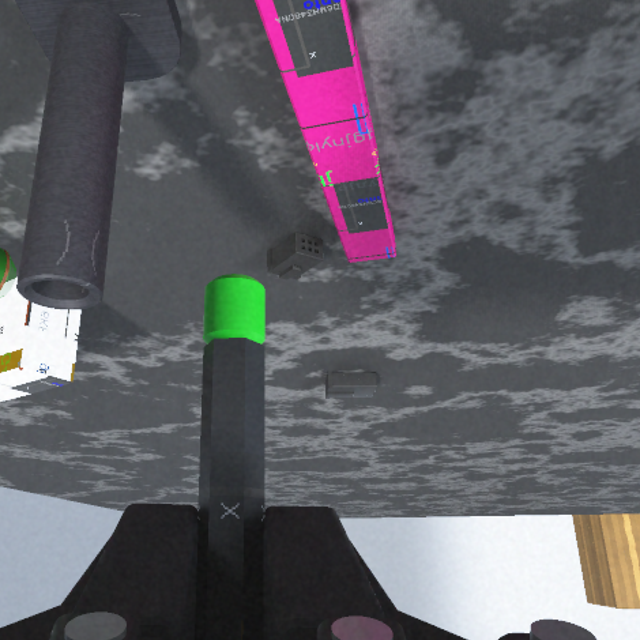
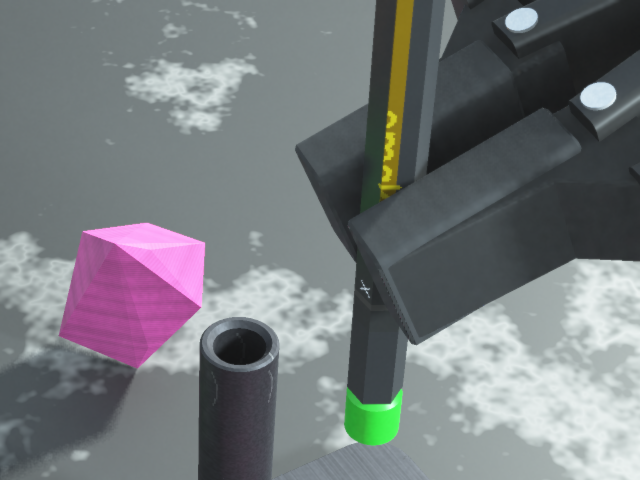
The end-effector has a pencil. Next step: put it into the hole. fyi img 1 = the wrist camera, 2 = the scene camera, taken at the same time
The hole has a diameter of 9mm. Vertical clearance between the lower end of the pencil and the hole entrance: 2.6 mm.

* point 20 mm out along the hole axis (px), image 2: (242, 250)
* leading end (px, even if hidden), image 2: (370, 429)
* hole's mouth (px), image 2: (239, 342)
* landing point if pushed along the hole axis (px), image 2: (369, 440)
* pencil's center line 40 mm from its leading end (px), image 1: (229, 587)
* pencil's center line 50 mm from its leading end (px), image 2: (394, 174)
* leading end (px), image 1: (234, 283)

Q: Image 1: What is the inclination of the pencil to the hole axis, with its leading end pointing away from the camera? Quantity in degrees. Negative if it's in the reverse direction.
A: -1
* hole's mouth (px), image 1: (60, 294)

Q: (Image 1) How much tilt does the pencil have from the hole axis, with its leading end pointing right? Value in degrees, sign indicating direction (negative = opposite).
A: 0

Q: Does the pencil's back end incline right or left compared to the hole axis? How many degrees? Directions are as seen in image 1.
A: 0 degrees
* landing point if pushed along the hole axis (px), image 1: (235, 267)

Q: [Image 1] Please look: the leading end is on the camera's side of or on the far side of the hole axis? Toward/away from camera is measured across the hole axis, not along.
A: camera's side
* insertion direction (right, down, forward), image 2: [-0.06, 0.77, 0.63]

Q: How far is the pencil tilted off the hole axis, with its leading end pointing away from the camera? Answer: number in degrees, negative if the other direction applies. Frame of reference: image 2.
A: 1

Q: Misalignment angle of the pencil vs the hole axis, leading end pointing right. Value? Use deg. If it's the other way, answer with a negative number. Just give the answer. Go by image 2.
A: 1

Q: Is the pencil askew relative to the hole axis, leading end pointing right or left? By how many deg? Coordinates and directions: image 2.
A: right, 1 degree
